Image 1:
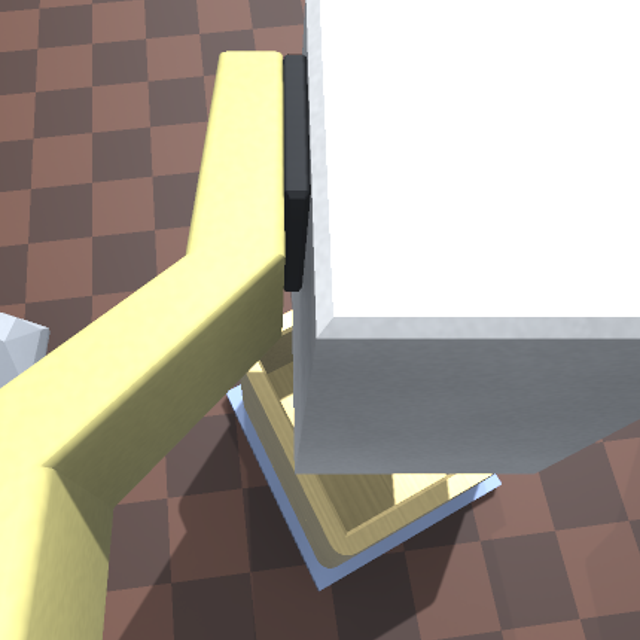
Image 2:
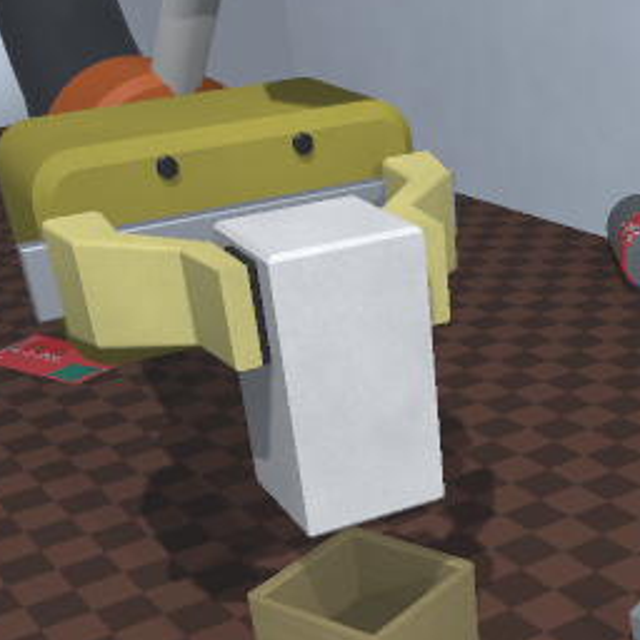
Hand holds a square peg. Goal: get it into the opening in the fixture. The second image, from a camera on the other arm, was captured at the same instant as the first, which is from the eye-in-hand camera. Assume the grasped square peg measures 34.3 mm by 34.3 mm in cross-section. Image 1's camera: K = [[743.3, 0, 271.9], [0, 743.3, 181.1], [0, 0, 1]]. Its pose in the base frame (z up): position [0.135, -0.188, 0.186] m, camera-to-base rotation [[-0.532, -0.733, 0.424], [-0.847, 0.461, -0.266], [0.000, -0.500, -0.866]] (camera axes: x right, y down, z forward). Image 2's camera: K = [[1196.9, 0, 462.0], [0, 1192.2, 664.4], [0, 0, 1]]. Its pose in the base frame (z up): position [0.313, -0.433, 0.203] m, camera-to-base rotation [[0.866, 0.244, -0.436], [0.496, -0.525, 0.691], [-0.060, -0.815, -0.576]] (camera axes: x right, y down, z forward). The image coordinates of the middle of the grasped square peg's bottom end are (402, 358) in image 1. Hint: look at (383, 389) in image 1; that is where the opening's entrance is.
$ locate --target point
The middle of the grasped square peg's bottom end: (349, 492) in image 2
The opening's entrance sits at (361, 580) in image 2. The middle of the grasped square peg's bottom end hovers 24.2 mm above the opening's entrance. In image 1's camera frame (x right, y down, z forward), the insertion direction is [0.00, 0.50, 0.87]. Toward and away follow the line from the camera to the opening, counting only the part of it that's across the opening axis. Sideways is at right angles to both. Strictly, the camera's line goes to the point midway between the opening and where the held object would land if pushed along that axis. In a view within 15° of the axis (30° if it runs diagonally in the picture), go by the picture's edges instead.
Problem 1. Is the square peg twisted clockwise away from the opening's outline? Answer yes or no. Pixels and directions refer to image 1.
Yes
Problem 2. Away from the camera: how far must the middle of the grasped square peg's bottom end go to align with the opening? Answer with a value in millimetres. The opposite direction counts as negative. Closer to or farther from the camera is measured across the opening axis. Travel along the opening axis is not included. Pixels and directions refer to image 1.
1
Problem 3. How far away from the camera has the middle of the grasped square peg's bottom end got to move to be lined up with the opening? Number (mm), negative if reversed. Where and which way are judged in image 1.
1
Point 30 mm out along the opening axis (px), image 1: (409, 338)
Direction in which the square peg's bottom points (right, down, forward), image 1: [0.00, 0.50, 0.87]
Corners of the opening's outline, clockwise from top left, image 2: (261, 594), (352, 533), (459, 566), (372, 633)
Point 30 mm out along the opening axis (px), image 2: (347, 472)
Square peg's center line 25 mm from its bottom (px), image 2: (336, 395)
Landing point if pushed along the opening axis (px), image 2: (360, 577)
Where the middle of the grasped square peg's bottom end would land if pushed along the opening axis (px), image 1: (382, 397)
